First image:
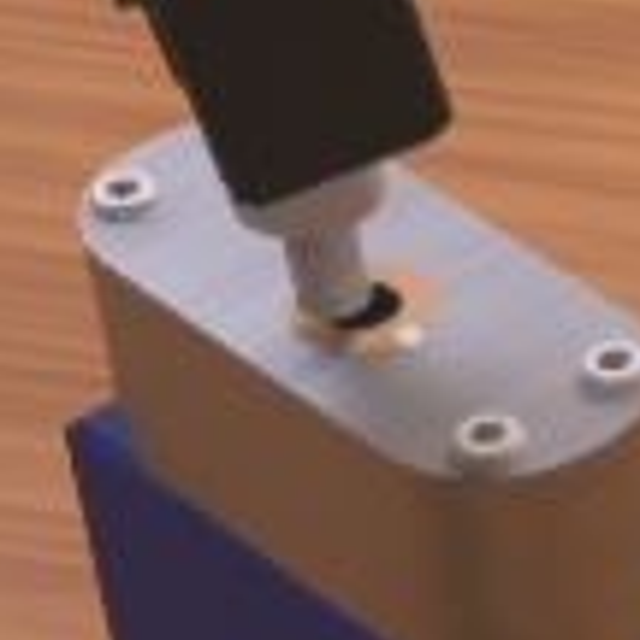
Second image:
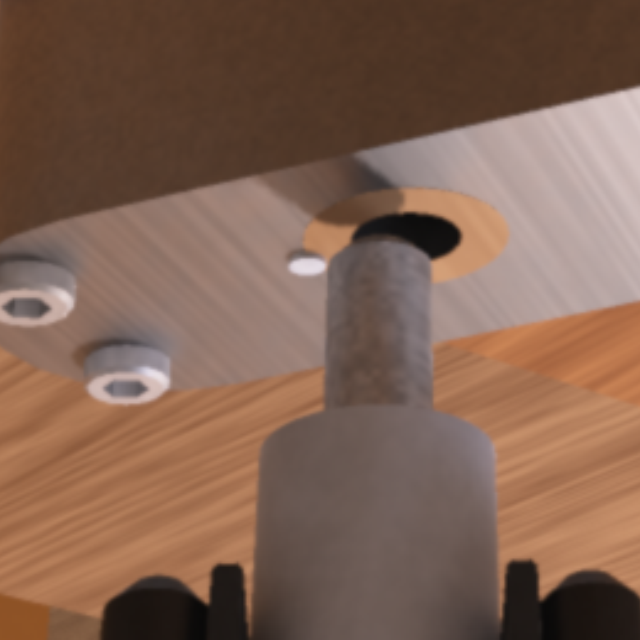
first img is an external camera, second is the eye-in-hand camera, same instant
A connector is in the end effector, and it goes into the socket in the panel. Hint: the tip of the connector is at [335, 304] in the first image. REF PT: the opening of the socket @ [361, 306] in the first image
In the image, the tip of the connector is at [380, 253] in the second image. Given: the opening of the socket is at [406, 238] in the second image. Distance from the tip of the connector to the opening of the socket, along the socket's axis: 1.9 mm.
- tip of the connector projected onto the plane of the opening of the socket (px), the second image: [379, 220]
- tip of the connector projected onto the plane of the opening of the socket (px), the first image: [339, 324]

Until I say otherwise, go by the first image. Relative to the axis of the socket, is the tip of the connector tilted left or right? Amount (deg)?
right, 1 deg

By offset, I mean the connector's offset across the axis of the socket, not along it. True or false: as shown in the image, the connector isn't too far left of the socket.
False

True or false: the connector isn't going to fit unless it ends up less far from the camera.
False

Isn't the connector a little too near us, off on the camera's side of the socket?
Yes
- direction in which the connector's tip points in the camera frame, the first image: [0.03, 0.74, 0.67]
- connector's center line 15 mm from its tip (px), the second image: [376, 538]

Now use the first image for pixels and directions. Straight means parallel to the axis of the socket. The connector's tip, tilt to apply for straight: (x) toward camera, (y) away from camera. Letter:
x
